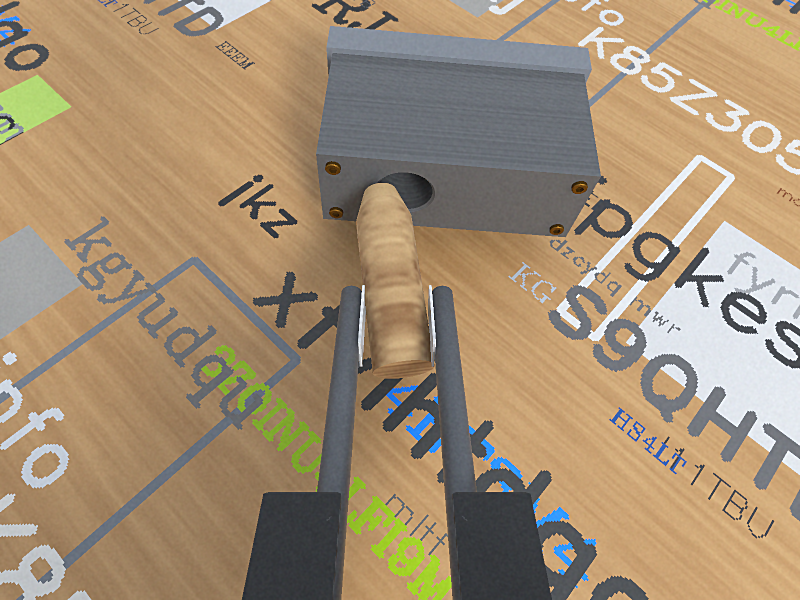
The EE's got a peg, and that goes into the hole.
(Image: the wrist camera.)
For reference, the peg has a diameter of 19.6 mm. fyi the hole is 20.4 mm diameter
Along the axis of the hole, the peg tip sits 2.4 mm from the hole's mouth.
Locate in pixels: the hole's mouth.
(404, 193)
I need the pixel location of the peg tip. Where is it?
(380, 192)
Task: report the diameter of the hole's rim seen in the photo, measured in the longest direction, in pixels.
56 px
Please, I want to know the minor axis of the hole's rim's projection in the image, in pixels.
36 px
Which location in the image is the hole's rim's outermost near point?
(406, 174)
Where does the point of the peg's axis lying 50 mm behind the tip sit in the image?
(397, 321)
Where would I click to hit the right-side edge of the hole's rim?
(432, 195)
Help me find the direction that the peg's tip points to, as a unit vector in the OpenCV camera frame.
[-0.12, -0.92, 0.37]
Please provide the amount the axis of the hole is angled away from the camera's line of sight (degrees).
50.1°
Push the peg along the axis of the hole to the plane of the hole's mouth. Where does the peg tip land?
(380, 187)
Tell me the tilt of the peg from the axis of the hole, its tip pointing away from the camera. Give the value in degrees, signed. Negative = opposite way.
-5.0
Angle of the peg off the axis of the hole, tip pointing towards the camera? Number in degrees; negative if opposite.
5.0
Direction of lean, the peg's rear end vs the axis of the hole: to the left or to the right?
right
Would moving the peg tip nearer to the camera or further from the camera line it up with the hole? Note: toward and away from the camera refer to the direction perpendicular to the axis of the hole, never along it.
further
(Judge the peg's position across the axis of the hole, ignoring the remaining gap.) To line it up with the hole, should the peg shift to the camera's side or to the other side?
the other side
